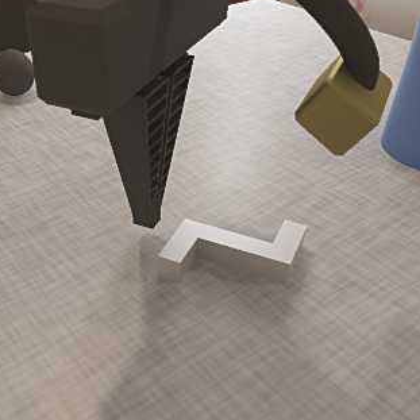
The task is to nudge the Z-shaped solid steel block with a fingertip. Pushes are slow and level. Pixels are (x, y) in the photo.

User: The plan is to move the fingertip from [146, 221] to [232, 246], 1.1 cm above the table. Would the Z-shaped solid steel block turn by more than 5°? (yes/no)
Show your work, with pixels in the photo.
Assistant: In the photo, it goes mostly right.
The center of mass is at [233, 250]. Projected to the push's height, it's at [234, 246].
The push's line passes through the center of mass.
Pushing right, through the center of mass, slides it with almost no turn.
Answer: no
